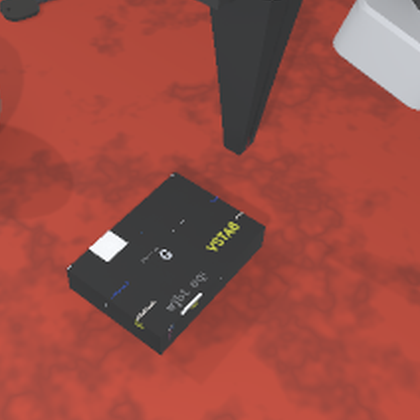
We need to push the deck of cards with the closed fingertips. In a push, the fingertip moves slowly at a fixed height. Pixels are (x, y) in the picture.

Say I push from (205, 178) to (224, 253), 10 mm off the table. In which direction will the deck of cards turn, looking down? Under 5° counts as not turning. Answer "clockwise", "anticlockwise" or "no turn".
clockwise
